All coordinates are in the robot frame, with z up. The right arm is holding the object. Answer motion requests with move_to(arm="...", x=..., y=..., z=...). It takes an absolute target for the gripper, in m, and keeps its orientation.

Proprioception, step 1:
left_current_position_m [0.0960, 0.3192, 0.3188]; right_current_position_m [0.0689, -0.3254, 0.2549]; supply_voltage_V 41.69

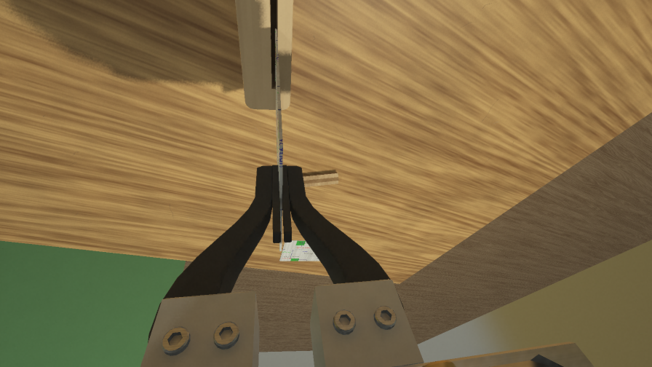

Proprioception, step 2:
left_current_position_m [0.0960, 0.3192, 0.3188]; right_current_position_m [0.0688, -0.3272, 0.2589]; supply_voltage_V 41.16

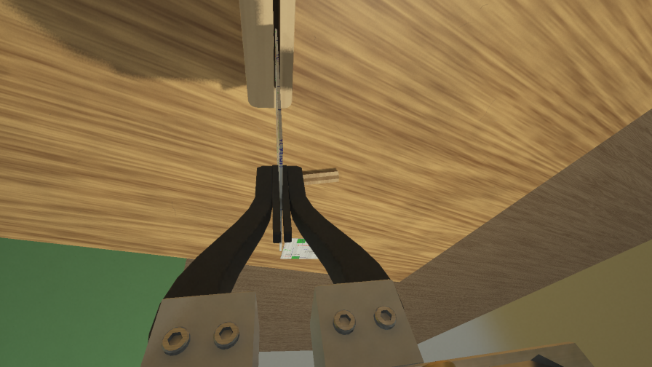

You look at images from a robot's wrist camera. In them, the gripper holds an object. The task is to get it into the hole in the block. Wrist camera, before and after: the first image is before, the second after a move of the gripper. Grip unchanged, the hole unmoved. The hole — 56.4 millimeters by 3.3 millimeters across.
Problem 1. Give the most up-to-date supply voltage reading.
41.16 V
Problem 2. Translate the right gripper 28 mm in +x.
move_to(arm="right", x=0.0968, y=-0.3272, z=0.2589)
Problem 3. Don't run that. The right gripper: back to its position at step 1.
move_to(arm="right", x=0.0689, y=-0.3254, z=0.2549)
